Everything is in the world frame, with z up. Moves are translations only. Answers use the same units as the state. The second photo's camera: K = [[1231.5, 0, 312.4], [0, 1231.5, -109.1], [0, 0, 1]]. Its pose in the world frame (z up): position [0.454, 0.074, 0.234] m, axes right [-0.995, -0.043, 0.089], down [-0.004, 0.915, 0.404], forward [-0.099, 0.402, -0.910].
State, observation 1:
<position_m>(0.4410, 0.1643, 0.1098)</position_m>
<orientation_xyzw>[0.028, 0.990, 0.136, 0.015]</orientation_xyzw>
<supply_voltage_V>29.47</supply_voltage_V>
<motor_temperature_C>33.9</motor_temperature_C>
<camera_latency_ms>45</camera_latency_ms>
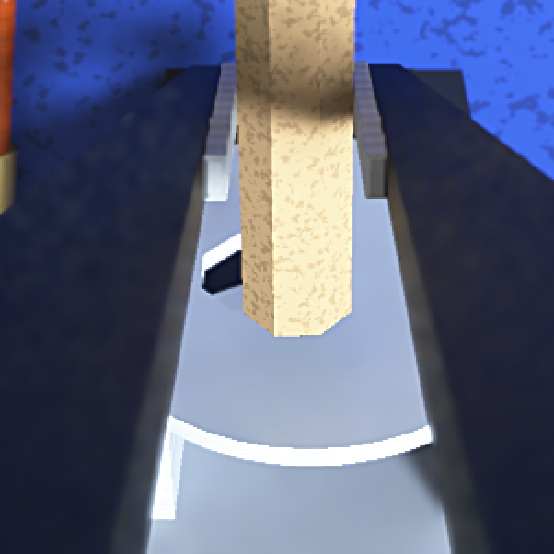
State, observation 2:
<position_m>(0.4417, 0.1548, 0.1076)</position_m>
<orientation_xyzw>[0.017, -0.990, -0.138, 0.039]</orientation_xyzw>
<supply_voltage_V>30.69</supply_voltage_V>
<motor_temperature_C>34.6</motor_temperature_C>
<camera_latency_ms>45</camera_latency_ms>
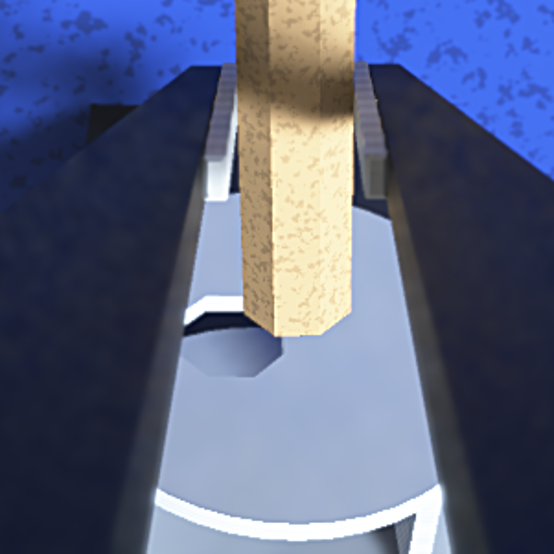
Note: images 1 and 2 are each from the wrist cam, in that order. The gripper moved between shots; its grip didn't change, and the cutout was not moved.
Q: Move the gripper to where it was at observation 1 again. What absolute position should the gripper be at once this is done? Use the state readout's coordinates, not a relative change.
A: (0.4410, 0.1643, 0.1098)
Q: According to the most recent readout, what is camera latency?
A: 45 ms
